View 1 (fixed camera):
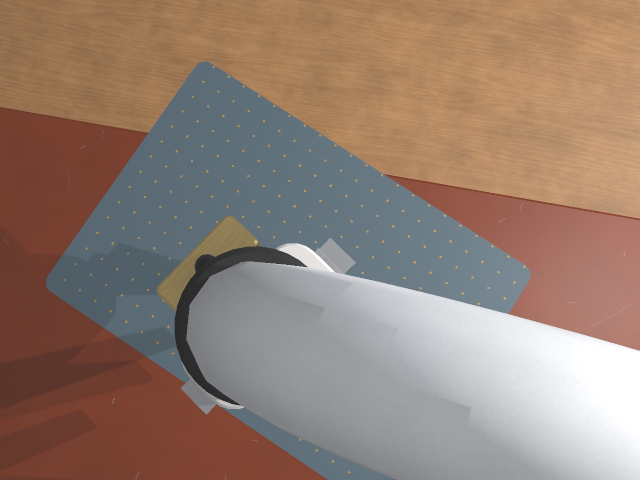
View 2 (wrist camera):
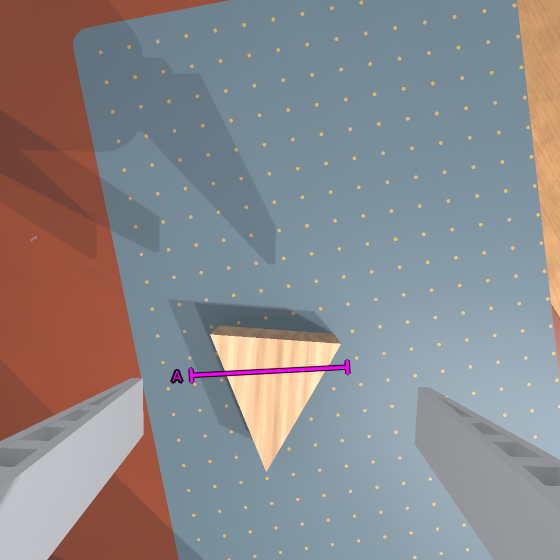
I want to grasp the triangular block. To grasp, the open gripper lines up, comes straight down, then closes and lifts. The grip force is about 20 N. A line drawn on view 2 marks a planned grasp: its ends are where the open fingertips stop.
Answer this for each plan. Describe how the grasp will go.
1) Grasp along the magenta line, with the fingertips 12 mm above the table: It's held firmly, and lifts cleanly.
